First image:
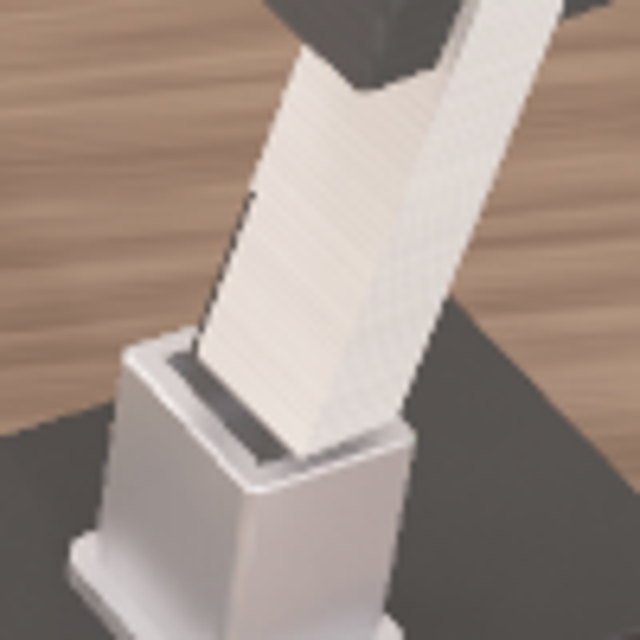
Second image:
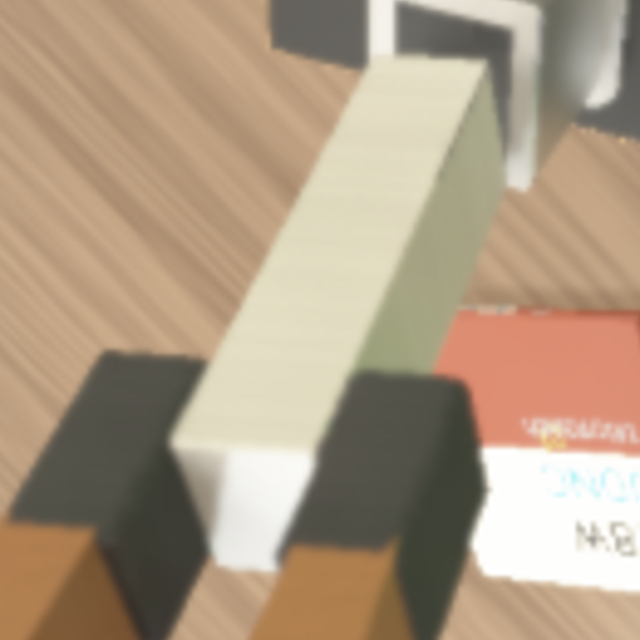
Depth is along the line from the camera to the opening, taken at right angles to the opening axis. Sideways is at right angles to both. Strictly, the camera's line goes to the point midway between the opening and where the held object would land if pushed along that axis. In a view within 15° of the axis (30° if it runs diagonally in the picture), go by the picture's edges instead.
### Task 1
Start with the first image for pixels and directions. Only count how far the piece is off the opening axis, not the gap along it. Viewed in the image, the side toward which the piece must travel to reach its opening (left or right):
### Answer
Left
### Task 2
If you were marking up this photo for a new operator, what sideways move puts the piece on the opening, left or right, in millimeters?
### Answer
Left, 2 mm
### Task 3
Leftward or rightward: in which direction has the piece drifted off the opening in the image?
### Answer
Rightward
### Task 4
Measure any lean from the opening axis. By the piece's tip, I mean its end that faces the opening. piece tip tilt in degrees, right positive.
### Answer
-9
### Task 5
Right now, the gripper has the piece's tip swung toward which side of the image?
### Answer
Left
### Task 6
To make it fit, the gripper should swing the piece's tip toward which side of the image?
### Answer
Right
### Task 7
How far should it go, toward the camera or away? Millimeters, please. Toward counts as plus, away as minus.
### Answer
-2 mm
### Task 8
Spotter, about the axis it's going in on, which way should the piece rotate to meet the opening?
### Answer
Clockwise
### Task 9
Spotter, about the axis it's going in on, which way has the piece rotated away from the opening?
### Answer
Counterclockwise
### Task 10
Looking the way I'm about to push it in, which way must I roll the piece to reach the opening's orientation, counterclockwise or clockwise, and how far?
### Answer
Clockwise, 9°.
